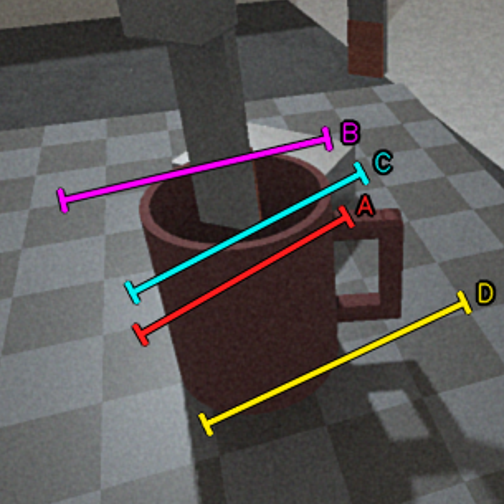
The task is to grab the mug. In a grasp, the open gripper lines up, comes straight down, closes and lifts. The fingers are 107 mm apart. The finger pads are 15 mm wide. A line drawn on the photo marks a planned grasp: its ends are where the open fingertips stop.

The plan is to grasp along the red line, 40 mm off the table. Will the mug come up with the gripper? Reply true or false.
true
